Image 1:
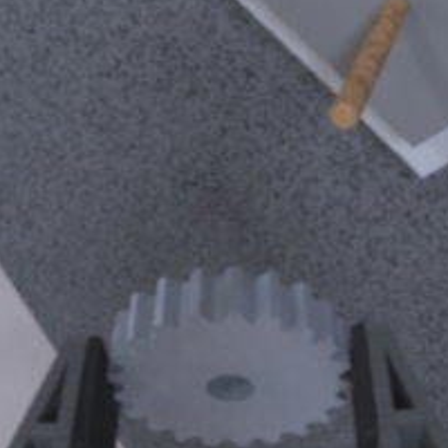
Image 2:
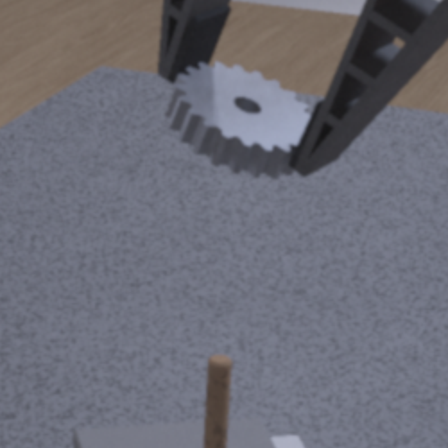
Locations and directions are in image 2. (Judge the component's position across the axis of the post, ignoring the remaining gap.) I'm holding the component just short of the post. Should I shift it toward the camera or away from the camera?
I should shift it toward the camera.

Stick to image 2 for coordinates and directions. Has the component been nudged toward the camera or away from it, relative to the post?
Away from it

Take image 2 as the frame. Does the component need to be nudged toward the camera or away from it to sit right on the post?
Toward it

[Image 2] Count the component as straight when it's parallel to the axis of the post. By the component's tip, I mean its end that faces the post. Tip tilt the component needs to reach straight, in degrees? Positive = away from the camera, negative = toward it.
-12°

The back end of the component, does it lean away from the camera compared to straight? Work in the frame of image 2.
No

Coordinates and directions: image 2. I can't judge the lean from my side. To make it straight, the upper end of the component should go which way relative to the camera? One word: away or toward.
away

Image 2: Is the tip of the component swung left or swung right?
It's swung left.

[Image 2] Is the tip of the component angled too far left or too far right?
Too far left
